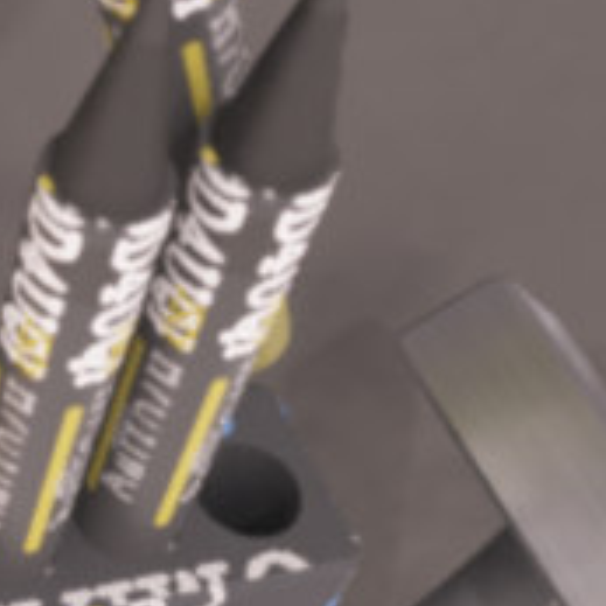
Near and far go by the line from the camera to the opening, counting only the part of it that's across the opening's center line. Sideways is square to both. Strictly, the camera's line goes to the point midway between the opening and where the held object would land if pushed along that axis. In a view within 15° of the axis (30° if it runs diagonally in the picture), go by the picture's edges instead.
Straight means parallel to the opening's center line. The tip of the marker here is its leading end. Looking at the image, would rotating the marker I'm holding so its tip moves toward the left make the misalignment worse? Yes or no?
No
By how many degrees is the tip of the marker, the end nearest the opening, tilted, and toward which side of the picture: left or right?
15.2° to the right
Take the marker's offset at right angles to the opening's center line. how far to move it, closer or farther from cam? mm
closer, 9.9 mm
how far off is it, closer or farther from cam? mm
farther, 9.9 mm
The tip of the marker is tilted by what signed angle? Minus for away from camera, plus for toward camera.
-13.2°
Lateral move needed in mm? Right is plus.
7.5 mm
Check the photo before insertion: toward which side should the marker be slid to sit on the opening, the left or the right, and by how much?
The right, 7.5 mm
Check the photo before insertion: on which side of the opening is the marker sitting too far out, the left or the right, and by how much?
The left, 7.5 mm
